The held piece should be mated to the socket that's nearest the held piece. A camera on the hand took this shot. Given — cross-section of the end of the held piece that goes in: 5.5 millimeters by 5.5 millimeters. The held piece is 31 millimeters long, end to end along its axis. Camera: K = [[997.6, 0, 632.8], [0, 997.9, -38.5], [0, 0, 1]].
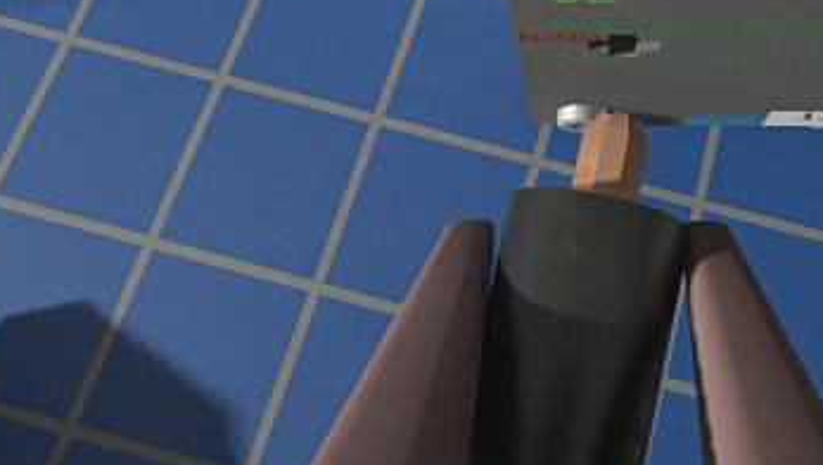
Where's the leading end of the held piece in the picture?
(620, 119)
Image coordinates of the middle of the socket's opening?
(623, 45)
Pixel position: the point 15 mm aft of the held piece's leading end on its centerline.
(583, 298)
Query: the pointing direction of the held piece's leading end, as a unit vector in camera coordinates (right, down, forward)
[0.19, -0.85, 0.49]
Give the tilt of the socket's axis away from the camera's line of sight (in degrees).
72
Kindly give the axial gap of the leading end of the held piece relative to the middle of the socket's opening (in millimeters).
5.5
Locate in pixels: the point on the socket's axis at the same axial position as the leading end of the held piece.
(623, 109)
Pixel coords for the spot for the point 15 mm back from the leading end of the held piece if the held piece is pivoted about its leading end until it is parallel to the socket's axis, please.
(620, 305)
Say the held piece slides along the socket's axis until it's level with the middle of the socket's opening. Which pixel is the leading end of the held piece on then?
(620, 57)
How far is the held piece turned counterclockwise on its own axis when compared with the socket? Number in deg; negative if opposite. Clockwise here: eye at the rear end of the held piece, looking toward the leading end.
0
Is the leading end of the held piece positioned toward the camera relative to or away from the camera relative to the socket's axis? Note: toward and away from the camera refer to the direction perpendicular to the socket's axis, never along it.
away
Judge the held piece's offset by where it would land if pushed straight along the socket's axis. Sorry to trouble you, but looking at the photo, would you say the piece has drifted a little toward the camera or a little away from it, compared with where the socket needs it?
away
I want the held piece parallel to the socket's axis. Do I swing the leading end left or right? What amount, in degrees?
11° left
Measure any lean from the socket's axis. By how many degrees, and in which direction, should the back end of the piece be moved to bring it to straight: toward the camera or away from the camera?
7°, away from the camera
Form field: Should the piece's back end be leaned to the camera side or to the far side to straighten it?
The back end should be leaned 7° to the far side.
